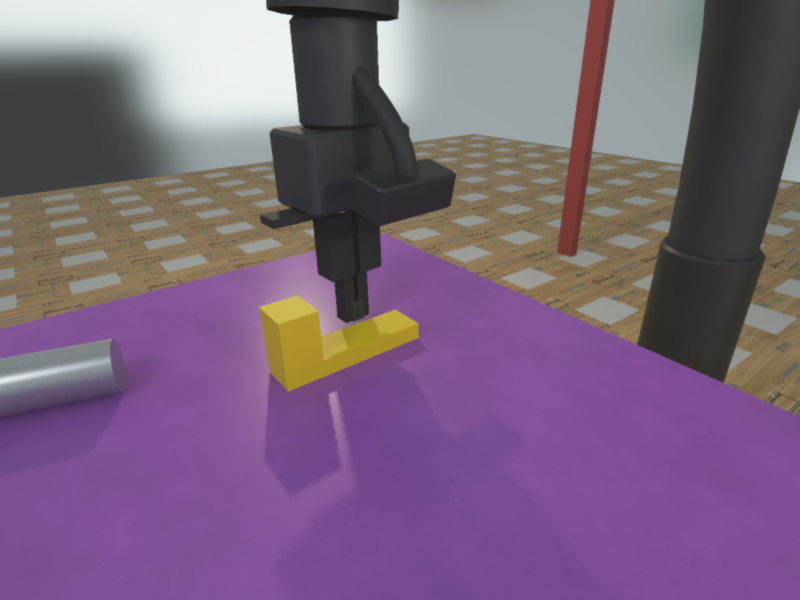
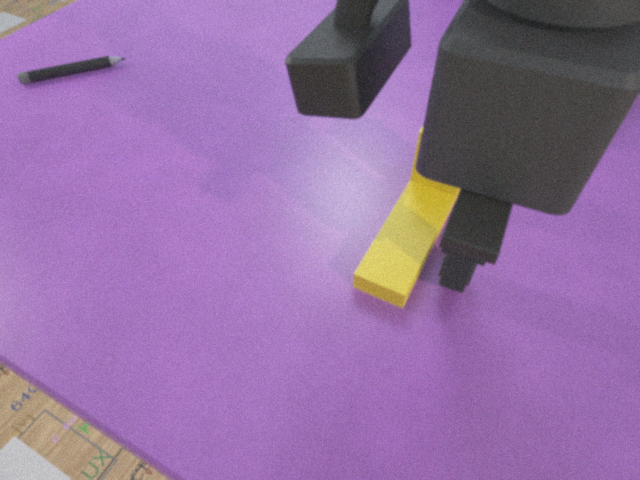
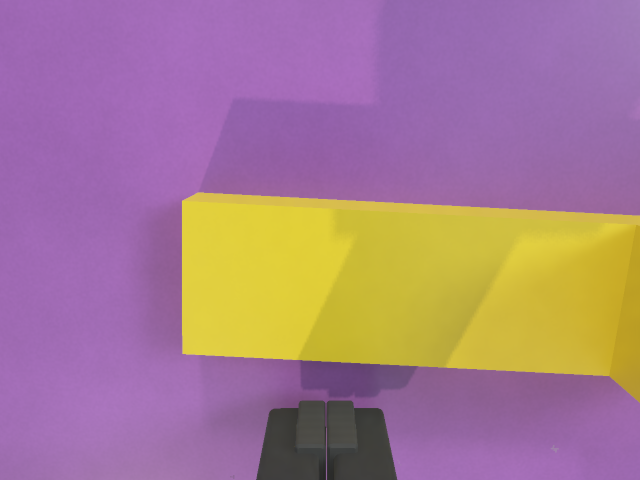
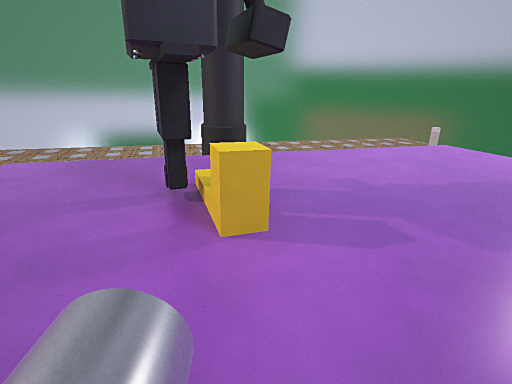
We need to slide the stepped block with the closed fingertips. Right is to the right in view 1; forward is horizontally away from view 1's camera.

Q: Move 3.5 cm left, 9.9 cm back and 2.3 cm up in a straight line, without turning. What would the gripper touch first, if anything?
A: The stepped block
